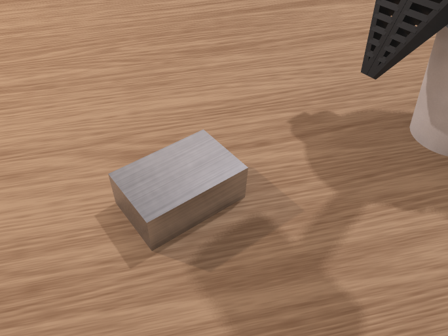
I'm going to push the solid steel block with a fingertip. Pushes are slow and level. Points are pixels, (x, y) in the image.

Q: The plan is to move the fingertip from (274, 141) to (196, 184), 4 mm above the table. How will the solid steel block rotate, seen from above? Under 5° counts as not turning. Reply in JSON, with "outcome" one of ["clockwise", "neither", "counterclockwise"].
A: {"outcome": "neither"}

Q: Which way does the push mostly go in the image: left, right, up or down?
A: left
